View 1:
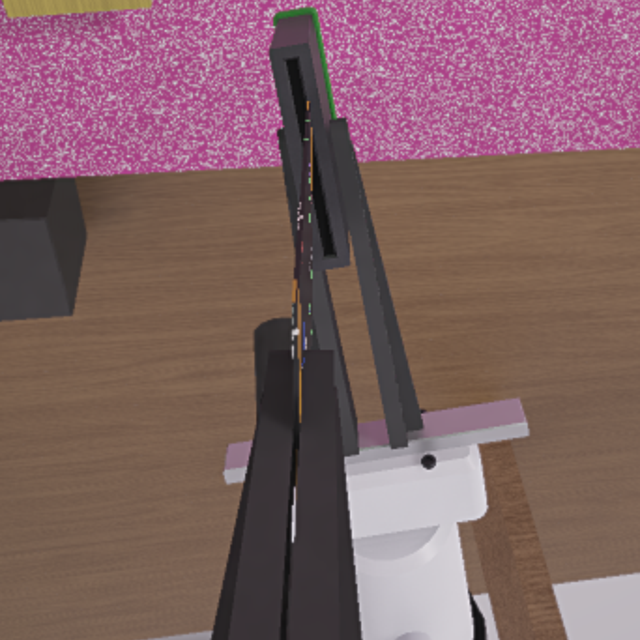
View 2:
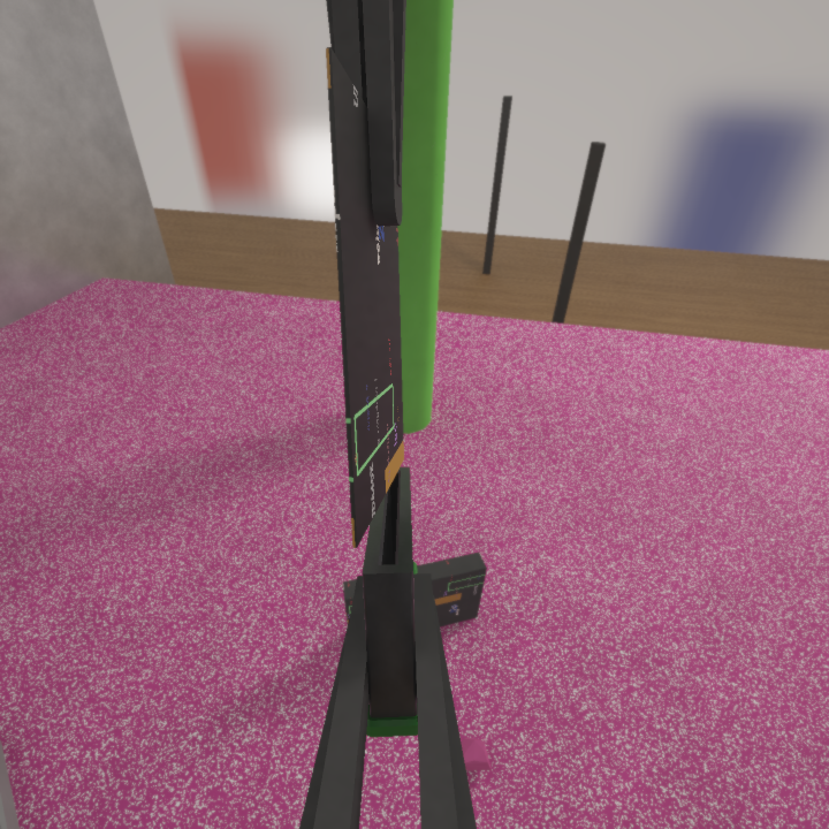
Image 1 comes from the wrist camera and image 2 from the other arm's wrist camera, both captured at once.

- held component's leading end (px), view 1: (310, 201)
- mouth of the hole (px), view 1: (310, 161)
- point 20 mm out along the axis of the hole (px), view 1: (308, 195)
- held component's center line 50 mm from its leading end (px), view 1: (304, 319)
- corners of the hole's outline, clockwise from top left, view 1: (285, 61), (296, 59), (334, 255), (324, 257)
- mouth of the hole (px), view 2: (391, 507)
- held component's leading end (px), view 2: (384, 494)
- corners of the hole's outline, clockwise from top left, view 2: (389, 471), (398, 471), (395, 562), (381, 563)
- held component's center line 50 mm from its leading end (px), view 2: (376, 289)
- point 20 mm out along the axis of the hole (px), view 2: (389, 436)
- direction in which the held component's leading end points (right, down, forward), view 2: [0.02, 0.98, 0.22]
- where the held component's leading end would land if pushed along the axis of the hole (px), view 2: (385, 520)
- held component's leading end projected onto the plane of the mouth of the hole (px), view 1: (310, 189)
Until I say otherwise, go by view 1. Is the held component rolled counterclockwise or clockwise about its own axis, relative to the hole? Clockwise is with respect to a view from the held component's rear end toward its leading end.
clockwise
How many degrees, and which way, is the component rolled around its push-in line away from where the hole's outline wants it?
10° clockwise.
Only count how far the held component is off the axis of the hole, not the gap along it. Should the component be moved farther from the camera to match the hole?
No
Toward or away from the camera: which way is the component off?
Away from the camera
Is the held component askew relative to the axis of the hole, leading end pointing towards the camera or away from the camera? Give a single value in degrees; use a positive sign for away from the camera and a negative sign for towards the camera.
0
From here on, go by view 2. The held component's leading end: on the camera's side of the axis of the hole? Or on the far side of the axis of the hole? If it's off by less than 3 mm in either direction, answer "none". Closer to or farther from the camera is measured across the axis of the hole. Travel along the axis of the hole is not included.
camera's side
